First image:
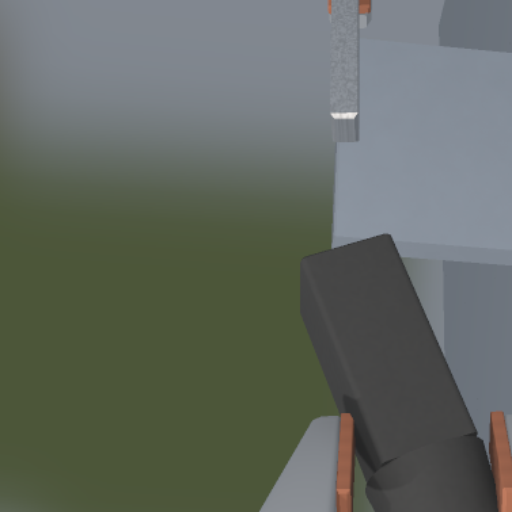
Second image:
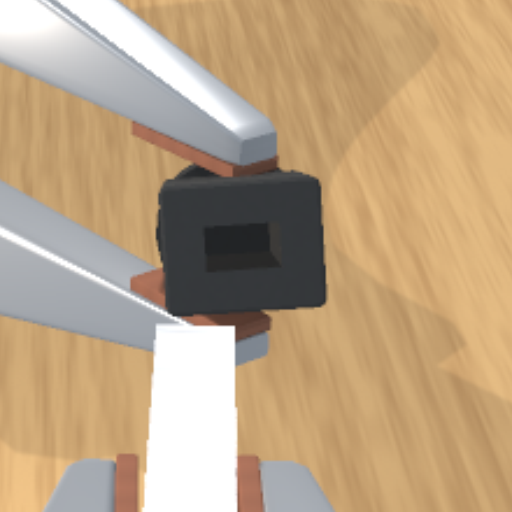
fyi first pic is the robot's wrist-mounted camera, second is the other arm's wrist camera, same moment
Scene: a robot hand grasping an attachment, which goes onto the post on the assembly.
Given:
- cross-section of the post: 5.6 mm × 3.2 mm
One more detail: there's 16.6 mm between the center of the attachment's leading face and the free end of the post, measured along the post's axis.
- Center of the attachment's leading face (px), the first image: [343, 273]
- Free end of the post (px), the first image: [345, 130]
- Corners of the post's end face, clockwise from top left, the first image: [334, 118], [354, 118], [355, 142], [336, 142]
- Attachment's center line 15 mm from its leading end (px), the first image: [390, 388]
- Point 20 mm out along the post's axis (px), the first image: [344, 285]
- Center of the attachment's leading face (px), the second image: [242, 247]
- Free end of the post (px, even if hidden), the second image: [195, 342]
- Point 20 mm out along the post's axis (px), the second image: [198, 232]
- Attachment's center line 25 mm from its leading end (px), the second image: [234, 231]
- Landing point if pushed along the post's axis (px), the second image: [245, 340]
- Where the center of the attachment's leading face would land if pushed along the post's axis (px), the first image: [343, 148]
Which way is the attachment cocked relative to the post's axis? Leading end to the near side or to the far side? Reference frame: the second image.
Near side
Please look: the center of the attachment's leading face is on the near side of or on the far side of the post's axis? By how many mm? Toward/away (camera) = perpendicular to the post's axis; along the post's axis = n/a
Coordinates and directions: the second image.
0 mm
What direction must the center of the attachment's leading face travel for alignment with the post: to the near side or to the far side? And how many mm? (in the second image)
0 mm
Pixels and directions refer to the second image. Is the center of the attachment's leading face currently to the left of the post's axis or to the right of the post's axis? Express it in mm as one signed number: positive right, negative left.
4
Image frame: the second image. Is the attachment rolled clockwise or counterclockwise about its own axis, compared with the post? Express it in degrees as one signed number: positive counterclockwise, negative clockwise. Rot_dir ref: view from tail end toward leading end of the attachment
-5
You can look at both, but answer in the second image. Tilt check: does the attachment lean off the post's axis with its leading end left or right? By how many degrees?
Right, 1°
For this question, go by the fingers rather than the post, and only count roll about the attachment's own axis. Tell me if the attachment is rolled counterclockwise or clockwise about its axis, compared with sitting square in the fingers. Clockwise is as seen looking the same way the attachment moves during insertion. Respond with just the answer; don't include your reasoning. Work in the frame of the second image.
Clockwise
